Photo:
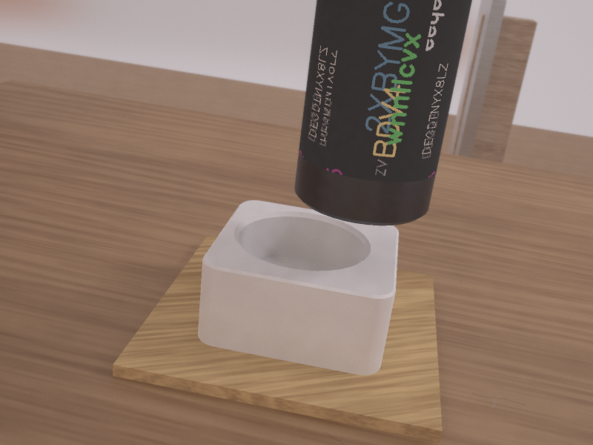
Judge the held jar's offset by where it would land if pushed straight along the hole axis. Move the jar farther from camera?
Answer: Yes
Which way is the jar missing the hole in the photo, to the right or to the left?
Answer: It's missing it to the right.
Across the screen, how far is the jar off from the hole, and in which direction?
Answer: 22.0 mm to the right
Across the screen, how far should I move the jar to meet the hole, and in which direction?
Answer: 22.0 mm to the left
